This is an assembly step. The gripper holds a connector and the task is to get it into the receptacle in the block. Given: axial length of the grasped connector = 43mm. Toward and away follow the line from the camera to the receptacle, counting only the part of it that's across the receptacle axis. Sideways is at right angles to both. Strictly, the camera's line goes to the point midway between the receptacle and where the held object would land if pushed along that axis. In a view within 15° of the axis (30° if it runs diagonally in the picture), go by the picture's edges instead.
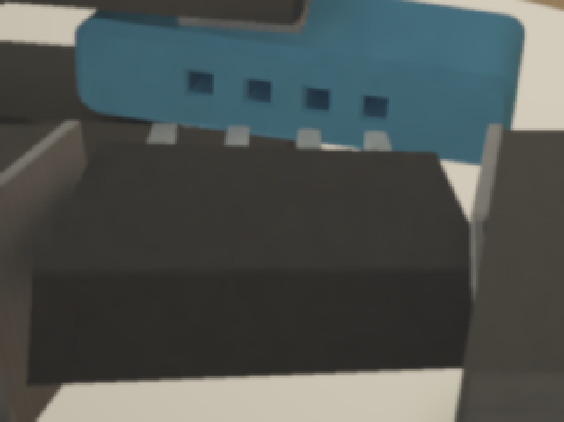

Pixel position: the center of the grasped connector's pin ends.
(273,137)

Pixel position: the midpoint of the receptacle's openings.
(287,96)

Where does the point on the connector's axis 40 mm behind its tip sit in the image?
(272,303)

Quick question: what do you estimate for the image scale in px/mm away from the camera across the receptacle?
6.3

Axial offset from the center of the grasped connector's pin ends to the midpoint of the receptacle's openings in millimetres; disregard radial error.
16.1 mm

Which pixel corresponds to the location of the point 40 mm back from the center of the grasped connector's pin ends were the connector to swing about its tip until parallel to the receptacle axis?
(117,398)

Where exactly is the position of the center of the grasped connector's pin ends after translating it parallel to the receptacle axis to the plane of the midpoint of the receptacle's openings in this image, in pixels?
(310,75)

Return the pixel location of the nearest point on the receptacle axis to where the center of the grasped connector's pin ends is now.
(248,160)

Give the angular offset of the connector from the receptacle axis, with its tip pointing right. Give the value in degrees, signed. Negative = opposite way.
-9

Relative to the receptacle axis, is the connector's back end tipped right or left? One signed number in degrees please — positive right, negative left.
9

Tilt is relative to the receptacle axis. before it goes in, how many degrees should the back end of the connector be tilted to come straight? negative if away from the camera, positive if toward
-19°

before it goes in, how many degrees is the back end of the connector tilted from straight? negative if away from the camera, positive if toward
+19°

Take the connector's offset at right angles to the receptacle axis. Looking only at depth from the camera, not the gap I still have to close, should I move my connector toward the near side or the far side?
Toward the far side.

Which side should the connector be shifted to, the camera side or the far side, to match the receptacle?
The far side, 4.7 mm.

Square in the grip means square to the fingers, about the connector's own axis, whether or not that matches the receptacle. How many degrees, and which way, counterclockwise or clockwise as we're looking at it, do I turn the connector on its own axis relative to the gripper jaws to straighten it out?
8 degrees counterclockwise

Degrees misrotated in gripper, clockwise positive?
+8°

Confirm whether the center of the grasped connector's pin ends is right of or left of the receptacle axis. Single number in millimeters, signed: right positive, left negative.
1.1

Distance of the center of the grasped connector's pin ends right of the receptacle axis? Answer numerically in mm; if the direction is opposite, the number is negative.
1.1
